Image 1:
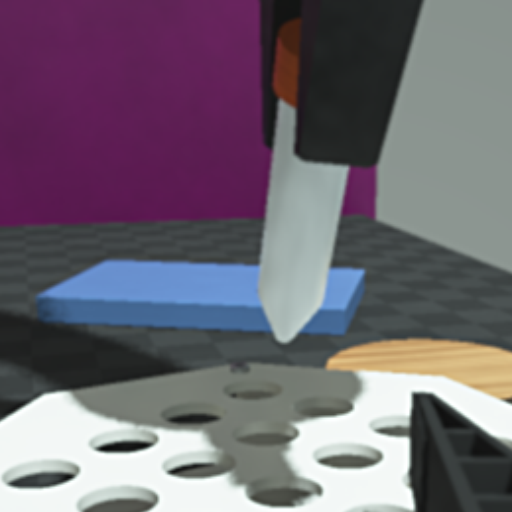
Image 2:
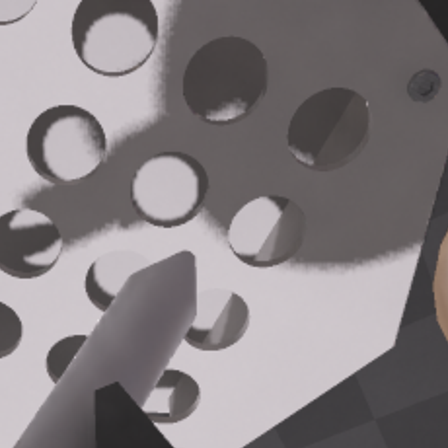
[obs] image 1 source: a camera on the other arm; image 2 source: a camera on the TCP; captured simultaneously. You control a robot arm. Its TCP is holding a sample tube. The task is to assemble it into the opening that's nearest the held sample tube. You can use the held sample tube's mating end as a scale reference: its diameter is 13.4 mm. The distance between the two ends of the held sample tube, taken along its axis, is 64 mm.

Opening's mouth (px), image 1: (266, 433)
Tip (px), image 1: (283, 337)
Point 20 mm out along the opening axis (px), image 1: (264, 344)
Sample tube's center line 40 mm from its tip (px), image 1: (308, 173)
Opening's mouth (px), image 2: (169, 190)
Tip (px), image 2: (187, 258)
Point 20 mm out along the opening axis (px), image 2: (176, 235)
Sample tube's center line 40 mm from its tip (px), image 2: (86, 416)
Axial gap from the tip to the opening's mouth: 21.4 mm
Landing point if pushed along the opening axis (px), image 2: (179, 208)
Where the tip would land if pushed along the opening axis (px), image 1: (284, 431)
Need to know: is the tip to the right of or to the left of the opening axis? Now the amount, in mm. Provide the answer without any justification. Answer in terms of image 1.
Right, 4.0 mm
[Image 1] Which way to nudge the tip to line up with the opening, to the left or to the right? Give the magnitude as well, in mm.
Left, 4.0 mm
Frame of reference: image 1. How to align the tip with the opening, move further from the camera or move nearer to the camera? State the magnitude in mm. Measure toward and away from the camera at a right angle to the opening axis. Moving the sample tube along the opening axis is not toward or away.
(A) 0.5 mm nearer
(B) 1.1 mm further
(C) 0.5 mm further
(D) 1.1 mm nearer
D
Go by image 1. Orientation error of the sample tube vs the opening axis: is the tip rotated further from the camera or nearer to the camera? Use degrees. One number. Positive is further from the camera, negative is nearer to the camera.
29
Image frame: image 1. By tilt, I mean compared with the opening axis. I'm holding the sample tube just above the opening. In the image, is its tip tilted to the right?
No
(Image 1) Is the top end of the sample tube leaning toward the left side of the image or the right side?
Right side
